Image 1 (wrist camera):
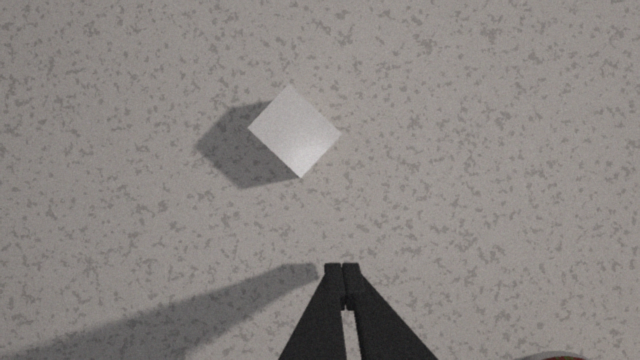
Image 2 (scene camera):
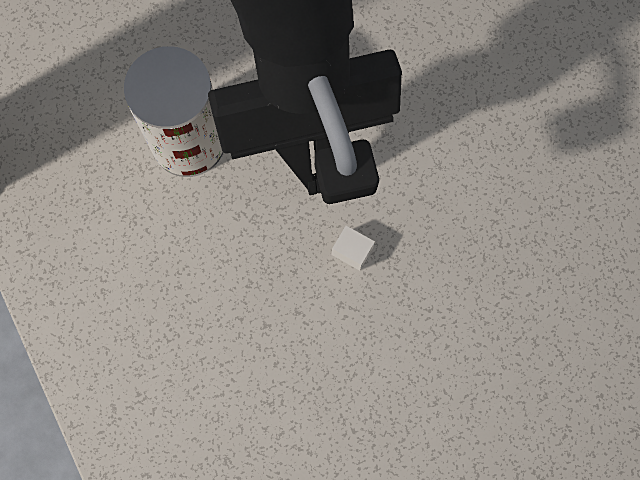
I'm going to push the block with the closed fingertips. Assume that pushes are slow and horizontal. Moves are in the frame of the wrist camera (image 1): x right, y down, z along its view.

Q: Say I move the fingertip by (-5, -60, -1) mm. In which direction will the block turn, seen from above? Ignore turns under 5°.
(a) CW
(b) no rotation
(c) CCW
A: c

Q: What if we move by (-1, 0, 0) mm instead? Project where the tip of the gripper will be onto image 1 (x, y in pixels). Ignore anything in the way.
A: (338, 271)

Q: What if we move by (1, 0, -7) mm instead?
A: (345, 275)
